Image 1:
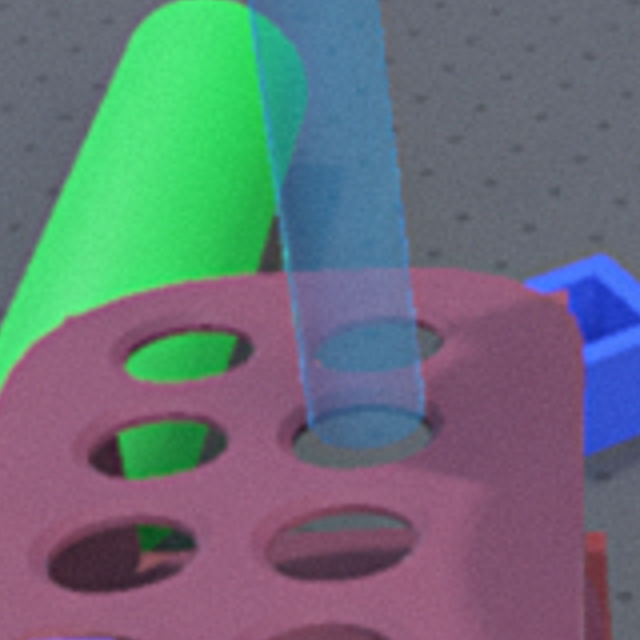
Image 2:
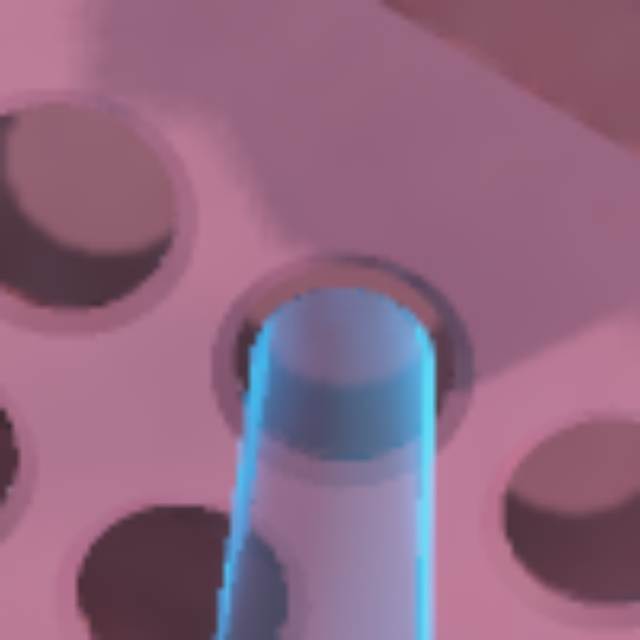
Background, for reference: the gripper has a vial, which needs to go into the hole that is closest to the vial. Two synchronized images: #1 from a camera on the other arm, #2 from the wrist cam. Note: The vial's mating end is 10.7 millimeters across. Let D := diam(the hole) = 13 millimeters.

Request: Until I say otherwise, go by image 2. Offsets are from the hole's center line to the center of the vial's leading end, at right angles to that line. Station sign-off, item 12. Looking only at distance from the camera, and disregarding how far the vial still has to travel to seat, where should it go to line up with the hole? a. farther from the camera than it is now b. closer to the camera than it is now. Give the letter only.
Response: a
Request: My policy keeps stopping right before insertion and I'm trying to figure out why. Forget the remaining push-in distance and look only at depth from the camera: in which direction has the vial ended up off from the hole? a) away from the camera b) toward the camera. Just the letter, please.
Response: b
